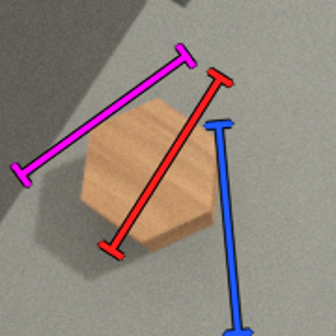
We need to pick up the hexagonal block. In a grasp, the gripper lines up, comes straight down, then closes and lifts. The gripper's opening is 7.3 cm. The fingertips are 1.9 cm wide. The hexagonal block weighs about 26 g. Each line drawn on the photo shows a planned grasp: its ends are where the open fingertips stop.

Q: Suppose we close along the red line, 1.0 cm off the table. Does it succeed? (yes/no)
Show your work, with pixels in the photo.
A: Open fingertips: [111, 250] and [220, 77]
Way in: clear.
The fingers overlap it by 1.9 cm from their tips.
Width at the pads: 4.1 cm
Once gripped, the pads press on it head-on.
Weight: about 26 g
Center of mass: [155, 178], 0.1 cm horizontally from the middle of where it's gripped
The pads can hold that.
Answer: yes
